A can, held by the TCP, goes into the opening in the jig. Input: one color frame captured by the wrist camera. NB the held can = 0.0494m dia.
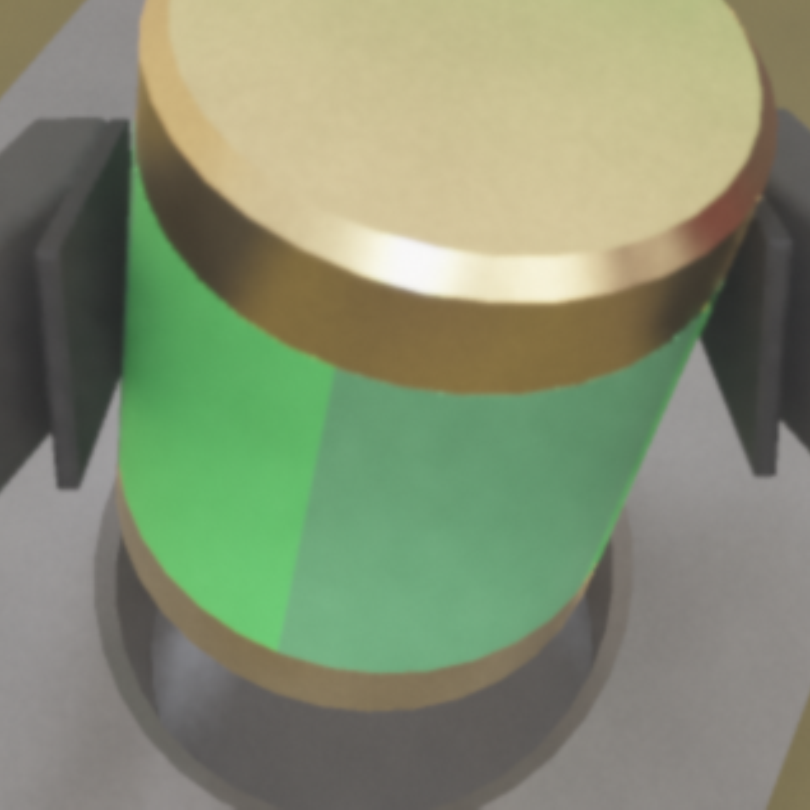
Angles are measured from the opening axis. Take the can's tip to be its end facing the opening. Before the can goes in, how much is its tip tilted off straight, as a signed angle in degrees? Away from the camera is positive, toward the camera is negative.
-10°

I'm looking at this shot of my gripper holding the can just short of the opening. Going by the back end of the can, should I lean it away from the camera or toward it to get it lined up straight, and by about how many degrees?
Toward the camera, 10°

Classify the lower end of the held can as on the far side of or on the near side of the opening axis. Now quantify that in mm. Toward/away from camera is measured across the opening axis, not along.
1.6 mm to the far side

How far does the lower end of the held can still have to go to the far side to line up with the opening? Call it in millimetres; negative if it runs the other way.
-1.6

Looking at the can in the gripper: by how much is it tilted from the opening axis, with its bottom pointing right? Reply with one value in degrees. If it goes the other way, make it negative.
-11

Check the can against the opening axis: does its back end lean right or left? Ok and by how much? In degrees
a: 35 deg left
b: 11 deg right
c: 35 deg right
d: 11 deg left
b
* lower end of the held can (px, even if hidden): (360, 488)
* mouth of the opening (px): (364, 547)
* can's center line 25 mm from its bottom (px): (397, 335)
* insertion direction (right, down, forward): [-0.01, 0.59, 0.81]
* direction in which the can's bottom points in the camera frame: [-0.17, 0.72, 0.67]
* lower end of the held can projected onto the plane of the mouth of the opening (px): (364, 533)
